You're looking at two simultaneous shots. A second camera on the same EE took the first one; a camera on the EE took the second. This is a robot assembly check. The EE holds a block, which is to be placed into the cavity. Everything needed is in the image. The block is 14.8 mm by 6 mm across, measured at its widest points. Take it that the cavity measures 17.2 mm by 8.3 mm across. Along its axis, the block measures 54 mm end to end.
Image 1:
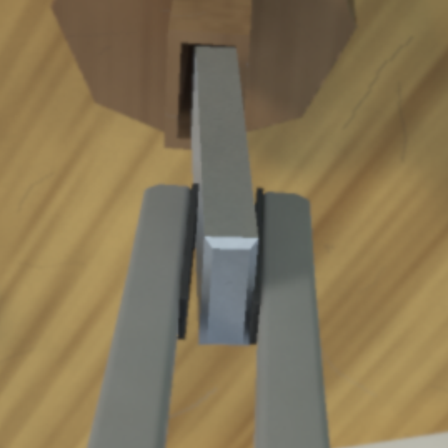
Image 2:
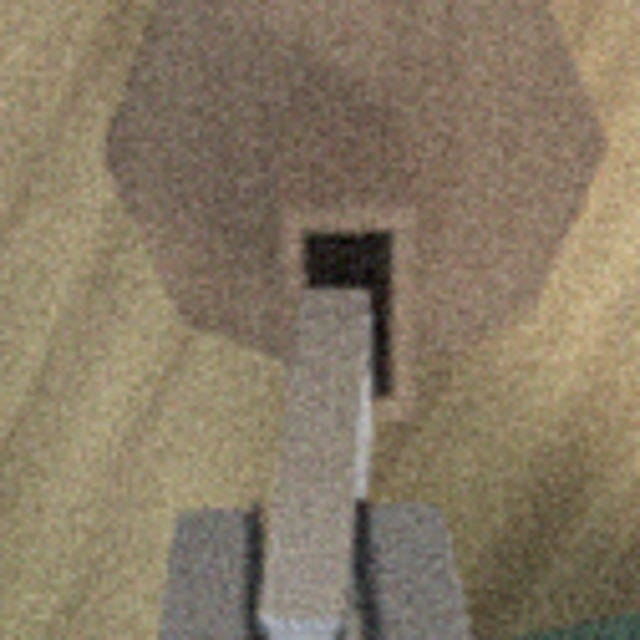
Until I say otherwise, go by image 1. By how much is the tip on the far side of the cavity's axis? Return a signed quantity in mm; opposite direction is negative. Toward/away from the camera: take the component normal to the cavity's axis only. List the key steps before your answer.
Image 1: tip at (213, 90), cavity at (205, 93)
Image 2: tip at (337, 358), cavity at (348, 316)
Let g be the gap along the axis, d the offset away from image 1's camera, and s the offset to the right in image 1
s ≈ 1.1 mm
In image 1 it looks -0.6 mm out along the axis: 0.51 g + 0.86 d = -0.6
In image 2 it looks 3.7 mm out along the axis: 0.37 g - 0.92 d - 0.1 s = 3.7
Solving: g = 3.5 mm, d = -2.7 mm
=> -2.7

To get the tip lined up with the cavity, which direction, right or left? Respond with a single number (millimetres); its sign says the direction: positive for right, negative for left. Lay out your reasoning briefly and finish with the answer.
Tip at (213, 90), cavity at (205, 93)
Gap along the axis ≈ 3.4 mm
Pushed straight in, it lands at (214, 78)
Its miss has a component of 7.2 px right
Scale that way ≈ 6.51 px/mm
Offset = 7.2 / 6.51 = 1.1 mm
=> -1.1

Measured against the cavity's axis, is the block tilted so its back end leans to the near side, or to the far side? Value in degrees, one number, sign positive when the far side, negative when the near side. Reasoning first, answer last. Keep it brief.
If it were straight, the block would be seen about 30° from end-on
It's seen about 26° from end-on
Its back end leans 30 - 26 = 4° to the near side, so its tip points to the far side
=> -4

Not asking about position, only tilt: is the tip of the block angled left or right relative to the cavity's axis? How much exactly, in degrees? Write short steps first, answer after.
Tip at (213, 90)
50 mm back along its center line: (226, 276)
If it were straight, that would be at (192, 304)
The difference has a component of 30.6 px right
At about 8.54 px/mm, that's 30.6 / 8.54 = 3.6 mm
Its back end leans asin(3.6 / 50) = 4° that way, so its tip points left
=> Left, 4°

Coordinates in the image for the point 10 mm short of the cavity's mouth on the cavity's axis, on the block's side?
(201, 127)

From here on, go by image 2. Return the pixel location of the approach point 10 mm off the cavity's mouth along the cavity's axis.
(352, 358)

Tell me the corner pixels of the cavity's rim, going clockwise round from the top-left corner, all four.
(302, 231), (392, 229), (393, 399), (306, 401)

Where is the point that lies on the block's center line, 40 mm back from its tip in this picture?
(313, 600)

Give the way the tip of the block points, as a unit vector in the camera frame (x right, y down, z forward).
[0.04, -0.36, 0.93]

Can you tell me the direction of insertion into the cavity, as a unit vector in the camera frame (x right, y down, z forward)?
[-0.03, -0.27, 0.96]

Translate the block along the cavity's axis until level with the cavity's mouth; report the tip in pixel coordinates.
(336, 343)

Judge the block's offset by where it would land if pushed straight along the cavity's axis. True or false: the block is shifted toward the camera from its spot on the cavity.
False

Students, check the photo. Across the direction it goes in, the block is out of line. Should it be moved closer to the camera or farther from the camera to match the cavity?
Closer
